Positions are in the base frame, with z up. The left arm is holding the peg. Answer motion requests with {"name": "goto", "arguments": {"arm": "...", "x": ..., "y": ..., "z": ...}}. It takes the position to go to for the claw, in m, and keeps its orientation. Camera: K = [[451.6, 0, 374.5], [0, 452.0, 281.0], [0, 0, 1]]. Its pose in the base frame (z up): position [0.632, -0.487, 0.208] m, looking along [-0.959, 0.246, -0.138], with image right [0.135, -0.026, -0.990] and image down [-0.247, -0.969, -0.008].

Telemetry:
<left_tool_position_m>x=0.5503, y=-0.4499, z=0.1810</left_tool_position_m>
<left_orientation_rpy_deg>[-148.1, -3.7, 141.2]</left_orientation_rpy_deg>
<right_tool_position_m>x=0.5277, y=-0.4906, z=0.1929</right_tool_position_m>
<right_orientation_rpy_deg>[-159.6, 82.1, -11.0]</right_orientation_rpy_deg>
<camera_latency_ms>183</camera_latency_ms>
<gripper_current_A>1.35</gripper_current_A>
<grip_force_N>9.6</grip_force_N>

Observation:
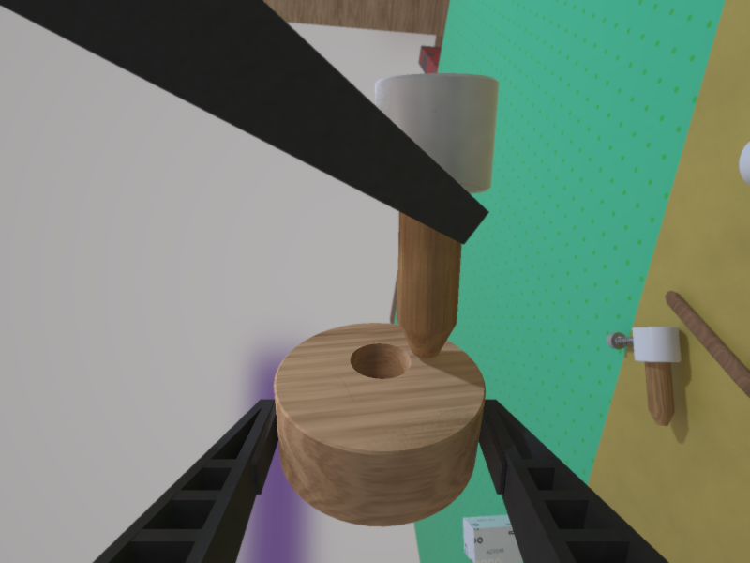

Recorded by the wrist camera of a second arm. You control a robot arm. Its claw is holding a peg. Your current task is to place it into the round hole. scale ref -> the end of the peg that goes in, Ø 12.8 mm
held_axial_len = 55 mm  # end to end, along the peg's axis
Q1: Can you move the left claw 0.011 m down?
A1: {"name": "goto", "arguments": {"arm": "left", "x": 0.5503, "y": -0.4499, "z": 0.1700}}

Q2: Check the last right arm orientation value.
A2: [-159.6, 82.1, -11.0]

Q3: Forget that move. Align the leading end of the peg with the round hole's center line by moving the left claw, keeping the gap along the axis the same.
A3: {"name": "goto", "arguments": {"arm": "left", "x": 0.5504, "y": -0.4505, "z": 0.1910}}
